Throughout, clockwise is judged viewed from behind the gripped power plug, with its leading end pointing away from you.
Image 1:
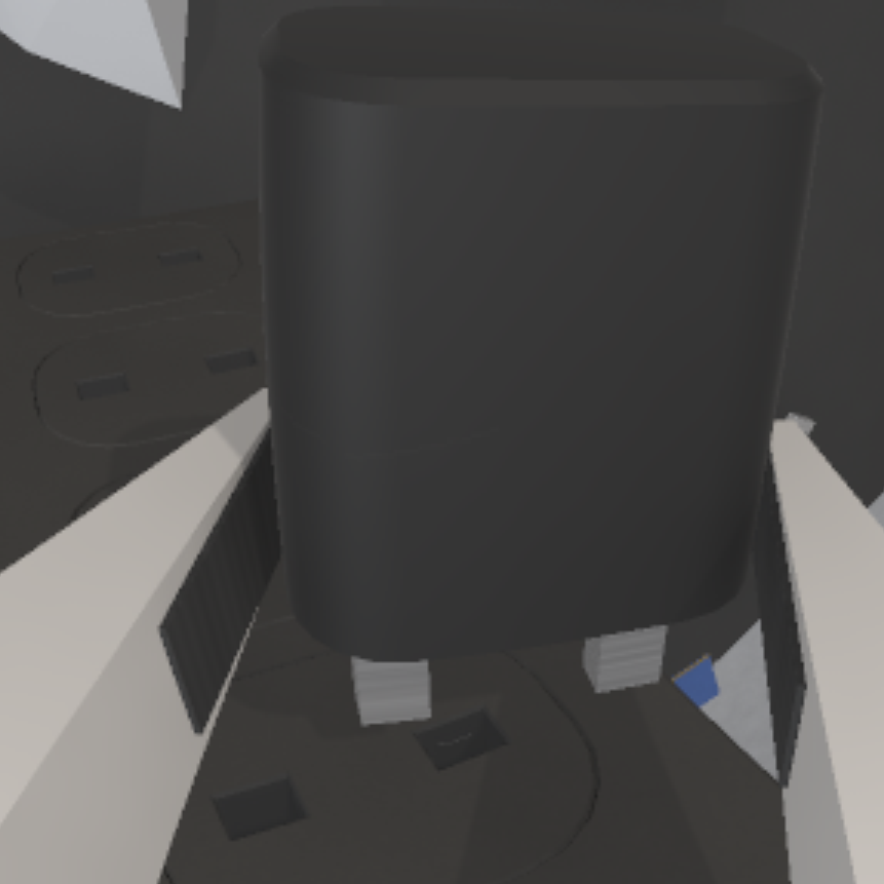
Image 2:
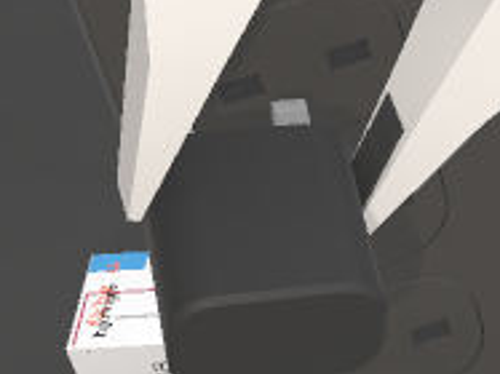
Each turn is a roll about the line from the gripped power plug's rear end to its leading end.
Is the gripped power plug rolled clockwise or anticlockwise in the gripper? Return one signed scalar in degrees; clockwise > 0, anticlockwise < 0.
-21

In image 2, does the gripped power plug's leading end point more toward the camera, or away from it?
away
